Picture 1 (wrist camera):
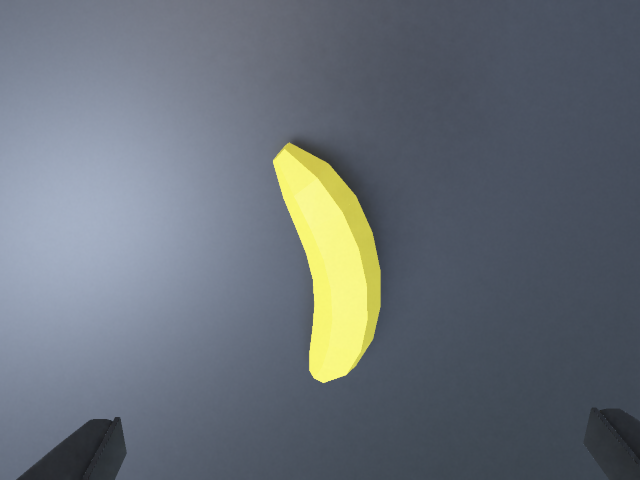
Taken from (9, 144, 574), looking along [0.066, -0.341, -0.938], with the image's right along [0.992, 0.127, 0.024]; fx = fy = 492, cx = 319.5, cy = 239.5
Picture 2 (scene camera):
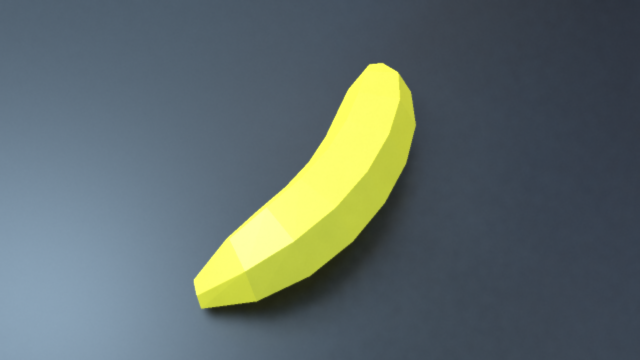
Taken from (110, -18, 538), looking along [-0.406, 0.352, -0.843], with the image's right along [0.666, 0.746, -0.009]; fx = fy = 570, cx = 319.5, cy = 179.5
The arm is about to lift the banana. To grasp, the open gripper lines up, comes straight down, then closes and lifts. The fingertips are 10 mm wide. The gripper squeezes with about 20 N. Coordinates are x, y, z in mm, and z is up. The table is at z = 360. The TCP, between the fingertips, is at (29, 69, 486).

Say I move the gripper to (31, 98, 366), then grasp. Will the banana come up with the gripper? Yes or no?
Yes

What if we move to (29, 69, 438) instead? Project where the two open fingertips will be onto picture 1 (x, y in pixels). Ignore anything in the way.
(177, 325) and (506, 319)

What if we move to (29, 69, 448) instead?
(167, 342) and (517, 336)
